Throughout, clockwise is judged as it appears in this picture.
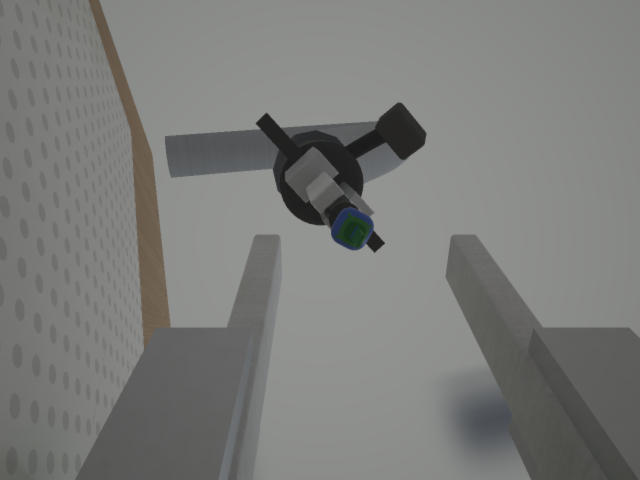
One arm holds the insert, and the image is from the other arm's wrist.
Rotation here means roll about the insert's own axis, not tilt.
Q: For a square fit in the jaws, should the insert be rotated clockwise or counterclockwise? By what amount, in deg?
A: clockwise, 19°
